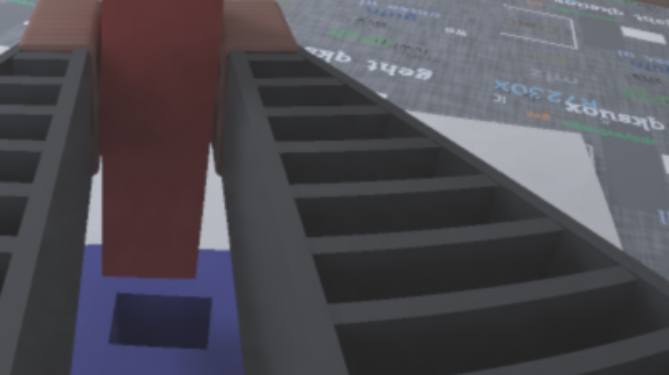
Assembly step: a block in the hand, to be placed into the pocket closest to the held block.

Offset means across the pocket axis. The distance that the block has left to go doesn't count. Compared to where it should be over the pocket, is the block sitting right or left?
left
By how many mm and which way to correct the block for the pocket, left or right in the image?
2.3 mm right
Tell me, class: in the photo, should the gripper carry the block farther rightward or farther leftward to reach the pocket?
It should carry it farther rightward.
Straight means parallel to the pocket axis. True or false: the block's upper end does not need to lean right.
true
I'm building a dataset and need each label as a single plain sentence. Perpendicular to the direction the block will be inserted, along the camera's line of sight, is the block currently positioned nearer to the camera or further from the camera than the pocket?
It is positioned further from the camera.
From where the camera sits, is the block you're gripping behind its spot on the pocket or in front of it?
Behind
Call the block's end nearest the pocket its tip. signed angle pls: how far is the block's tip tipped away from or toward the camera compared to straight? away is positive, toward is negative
+3°
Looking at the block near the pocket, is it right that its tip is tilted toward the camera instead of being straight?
No
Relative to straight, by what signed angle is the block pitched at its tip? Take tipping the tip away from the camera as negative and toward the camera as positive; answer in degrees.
-3°
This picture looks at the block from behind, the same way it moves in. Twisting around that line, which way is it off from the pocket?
Counterclockwise.
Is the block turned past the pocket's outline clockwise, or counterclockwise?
counterclockwise
